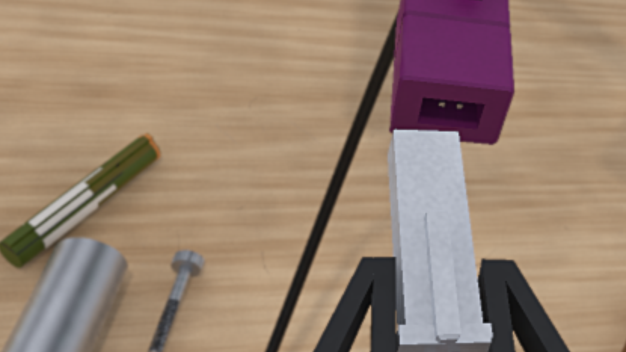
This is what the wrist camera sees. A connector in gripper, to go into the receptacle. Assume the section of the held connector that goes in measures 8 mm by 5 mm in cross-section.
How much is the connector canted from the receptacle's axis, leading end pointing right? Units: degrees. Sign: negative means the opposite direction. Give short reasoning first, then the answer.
Leading end at [422, 141]
20 mm back along its center line: [436, 291]
If it were straight, that would be at [417, 290]
The difference has a component of 18.6 px right
At about 9.35 px/mm, that's 18.6 / 9.35 = 2.0 mm
Its rear end leans asin(2.0 / 20) = 6° that way, so its leading end points left
Final answer: -6
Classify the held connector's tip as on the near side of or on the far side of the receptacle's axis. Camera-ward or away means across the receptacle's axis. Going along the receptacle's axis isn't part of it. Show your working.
Leading end at [422, 141], receptacle at [450, 113]
Gap along the axis ≈ 10.3 mm
Pushed straight in, it lands at [424, 79]
Its miss has a component of 33.8 px to the near side
Scale that way ≈ 4.85 px/mm
Offset = 33.8 / 4.85 = 7.0 mm
Final answer: near side
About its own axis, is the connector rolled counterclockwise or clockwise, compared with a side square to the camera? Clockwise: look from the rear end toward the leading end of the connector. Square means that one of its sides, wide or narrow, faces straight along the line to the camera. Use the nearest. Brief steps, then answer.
Across its leading end, its midline runs from [390, 140] to [454, 142]
Square to the camera, that would run from [390, 145] to [454, 138]
So it's rolled about 13° clockwise
Final answer: clockwise
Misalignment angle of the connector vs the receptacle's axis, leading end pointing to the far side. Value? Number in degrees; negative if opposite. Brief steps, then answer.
If it were straight, the connector would be seen about 52° from end-on
It's seen about 53° from end-on
Its rear end leans 53 - 52 = 1° to the far side, so its leading end points to the near side
Final answer: -1
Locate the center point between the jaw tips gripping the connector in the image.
[437, 270]
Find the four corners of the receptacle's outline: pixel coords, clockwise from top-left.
[422, 97], [485, 104], [477, 129], [417, 123]
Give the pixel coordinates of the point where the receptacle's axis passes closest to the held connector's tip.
[450, 175]
